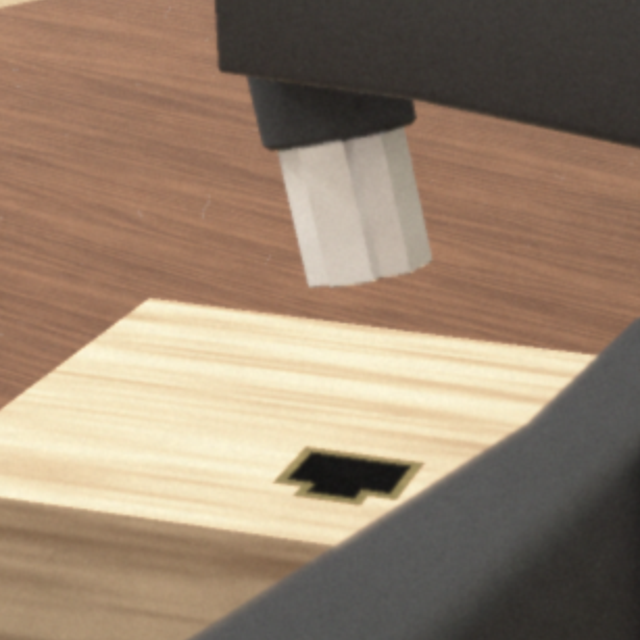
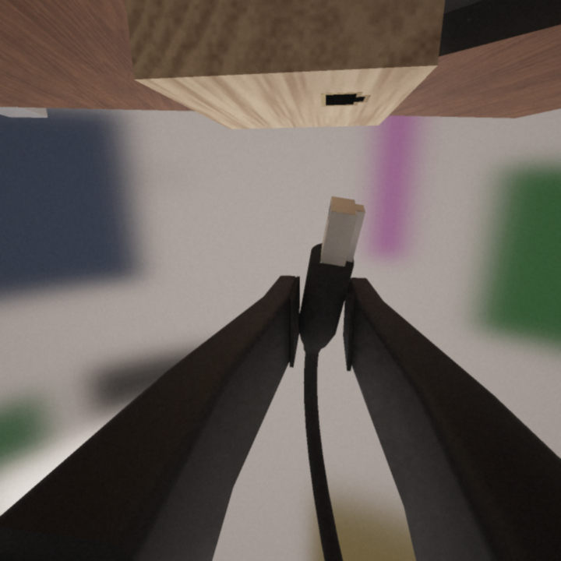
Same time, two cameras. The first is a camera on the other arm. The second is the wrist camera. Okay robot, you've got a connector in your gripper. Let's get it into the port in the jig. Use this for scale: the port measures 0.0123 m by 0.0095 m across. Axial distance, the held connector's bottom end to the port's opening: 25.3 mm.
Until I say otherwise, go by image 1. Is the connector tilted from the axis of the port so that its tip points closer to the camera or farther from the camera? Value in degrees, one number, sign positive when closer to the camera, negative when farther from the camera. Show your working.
If it were straight, the connector would be seen about 69° from end-on
It's seen about 83° from end-on
Its tail end leans 83 - 69 = 14° farther from the camera, so its tip points closer to the camera
=> 14

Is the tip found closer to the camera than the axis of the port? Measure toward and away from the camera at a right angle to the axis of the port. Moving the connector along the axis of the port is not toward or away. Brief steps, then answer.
Image 1: tip at (371, 275), port at (349, 472)
Image 2: tip at (343, 204), port at (340, 99)
Let g be the gap along the axis, d the offset away from image 1's camera, and s the offset to the right in image 1
s ≈ 2.9 mm
In image 1 it looks 21.0 mm out along the axis: 0.89 g + 0.46 d = 21.0
In image 2 it looks 2.0 mm across the axis (right is positive): -0.94 d - 0.34 s = 2.0
Solving: g = 25.2 mm, d = -3.2 mm
=> yes

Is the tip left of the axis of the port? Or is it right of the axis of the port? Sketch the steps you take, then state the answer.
Tip at (371, 275), port at (349, 472)
Gap along the axis ≈ 25.3 mm
Pushed straight in, it lands at (376, 484)
Its miss has a component of 26.0 px right
Scale that way ≈ 9.03 px/mm
Offset = 26.0 / 9.03 = 2.9 mm
=> right

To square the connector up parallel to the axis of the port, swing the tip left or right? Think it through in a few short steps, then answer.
Tip at (371, 275)
10 mm back along its center line: (351, 183)
If it were straight, that would be at (369, 186)
The difference has a component of 18.4 px left
At about 9.71 px/mm, that's 18.4 / 9.71 = 1.9 mm
Its tail end leans asin(1.9 / 10) = 11° that way, so its tip points right
=> left
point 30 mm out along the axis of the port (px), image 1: (342, 224)
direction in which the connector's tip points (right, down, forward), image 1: [0.17, 0.96, 0.21]
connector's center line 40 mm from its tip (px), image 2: (317, 322)
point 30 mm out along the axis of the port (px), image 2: (335, 221)
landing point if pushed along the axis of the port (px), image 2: (348, 95)
